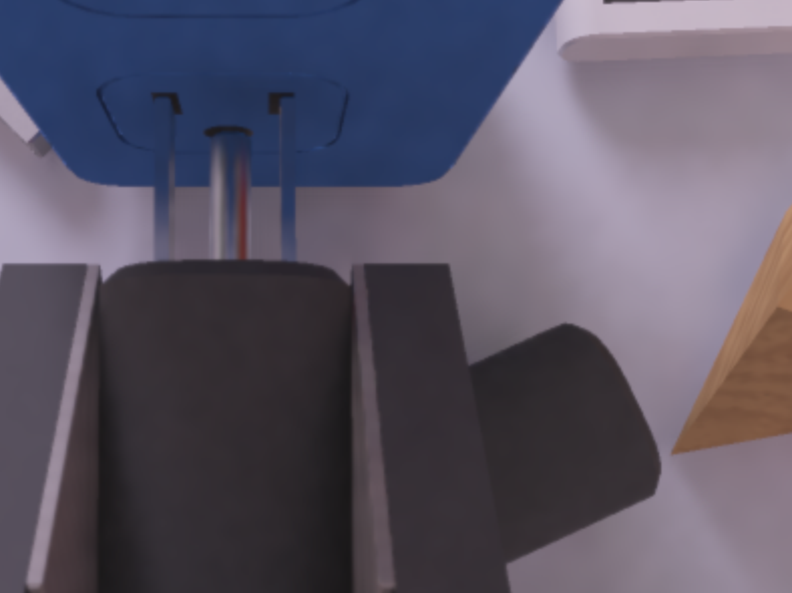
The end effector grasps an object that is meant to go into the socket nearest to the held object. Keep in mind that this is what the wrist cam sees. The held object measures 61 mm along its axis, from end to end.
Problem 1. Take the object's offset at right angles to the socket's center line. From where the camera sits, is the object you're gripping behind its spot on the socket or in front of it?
In front
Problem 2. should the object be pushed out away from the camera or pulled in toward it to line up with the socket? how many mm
pushed out away from the camera, 8 mm
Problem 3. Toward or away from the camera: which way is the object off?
Toward the camera
